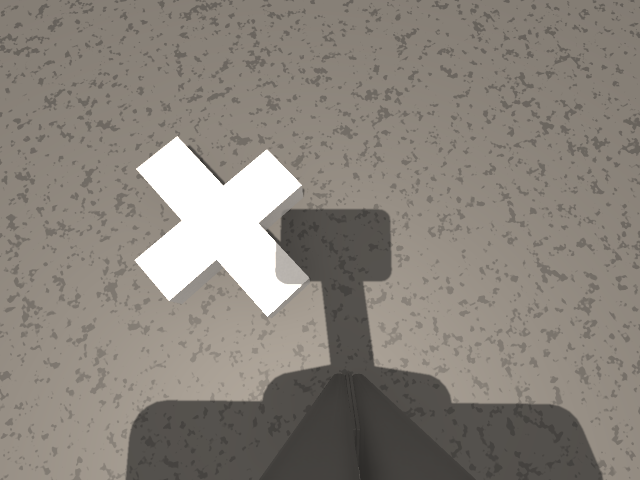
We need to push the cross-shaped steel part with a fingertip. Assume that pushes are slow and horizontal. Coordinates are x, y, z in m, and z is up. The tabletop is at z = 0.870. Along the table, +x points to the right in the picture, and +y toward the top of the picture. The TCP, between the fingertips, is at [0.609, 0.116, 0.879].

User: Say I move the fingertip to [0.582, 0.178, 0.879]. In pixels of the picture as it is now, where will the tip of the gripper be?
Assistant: [271, 204]

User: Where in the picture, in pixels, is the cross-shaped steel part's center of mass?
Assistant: [224, 226]

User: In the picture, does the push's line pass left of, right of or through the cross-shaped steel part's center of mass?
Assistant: Right of it

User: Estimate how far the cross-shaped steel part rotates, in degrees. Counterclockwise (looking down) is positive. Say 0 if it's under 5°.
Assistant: 32

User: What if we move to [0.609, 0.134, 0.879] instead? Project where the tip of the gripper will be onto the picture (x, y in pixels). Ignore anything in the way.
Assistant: [347, 328]
